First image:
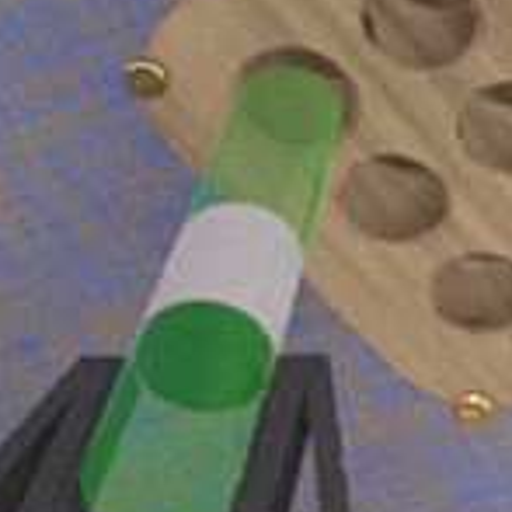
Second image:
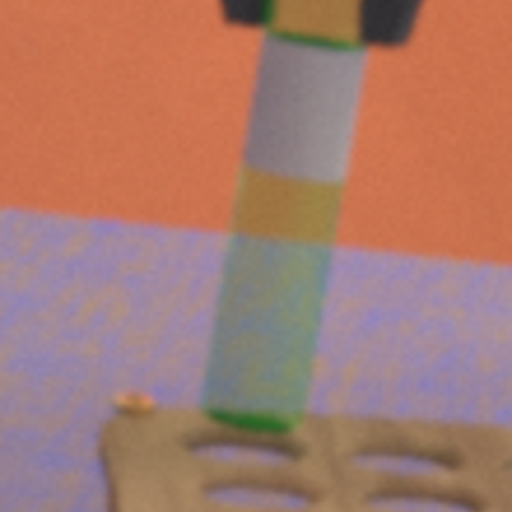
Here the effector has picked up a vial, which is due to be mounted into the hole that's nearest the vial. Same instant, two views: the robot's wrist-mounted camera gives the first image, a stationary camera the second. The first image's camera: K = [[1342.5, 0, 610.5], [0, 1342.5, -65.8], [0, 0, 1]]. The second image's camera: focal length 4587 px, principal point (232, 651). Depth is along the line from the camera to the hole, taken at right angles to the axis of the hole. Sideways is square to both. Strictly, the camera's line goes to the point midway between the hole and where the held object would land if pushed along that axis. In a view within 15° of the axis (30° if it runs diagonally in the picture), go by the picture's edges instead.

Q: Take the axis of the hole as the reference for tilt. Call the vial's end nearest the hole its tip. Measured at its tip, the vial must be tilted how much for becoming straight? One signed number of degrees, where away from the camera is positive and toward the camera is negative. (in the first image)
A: -5°
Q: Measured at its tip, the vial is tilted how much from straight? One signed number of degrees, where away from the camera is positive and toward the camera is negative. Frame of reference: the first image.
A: +5°
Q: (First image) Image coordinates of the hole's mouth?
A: (295, 102)
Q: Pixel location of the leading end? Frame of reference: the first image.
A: (290, 107)
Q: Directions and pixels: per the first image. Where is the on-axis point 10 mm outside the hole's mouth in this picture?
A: (279, 145)
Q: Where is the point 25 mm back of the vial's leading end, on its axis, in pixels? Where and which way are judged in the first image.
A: (253, 213)
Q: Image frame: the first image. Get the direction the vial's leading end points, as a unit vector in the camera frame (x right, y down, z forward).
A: [-0.06, -0.36, 0.93]
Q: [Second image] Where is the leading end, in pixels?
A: (249, 422)
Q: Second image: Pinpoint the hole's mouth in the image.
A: (243, 445)
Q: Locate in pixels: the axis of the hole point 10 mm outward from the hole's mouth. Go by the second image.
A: (250, 370)
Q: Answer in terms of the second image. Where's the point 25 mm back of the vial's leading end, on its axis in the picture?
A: (281, 233)
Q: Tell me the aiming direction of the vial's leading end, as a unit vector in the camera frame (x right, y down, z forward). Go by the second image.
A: [-0.17, 0.96, 0.24]
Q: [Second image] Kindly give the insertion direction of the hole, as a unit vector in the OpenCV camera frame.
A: [-0.09, 0.95, 0.29]
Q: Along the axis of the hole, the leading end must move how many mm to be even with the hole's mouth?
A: 2.9 mm
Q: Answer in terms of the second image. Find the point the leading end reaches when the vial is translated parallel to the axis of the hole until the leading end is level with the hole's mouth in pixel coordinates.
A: (247, 443)
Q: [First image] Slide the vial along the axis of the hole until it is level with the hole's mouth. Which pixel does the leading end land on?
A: (294, 95)
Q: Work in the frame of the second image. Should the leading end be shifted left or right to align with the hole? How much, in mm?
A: 0.6 mm left
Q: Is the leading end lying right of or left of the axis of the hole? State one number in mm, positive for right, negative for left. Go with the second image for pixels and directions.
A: 0.6
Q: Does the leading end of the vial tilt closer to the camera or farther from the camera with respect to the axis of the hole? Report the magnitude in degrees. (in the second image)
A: 3° closer
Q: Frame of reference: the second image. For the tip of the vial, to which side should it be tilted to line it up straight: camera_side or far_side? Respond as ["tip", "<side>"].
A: ["tip", "far_side"]
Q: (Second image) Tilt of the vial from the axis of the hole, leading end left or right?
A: Left
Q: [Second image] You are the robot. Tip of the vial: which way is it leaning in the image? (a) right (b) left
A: b
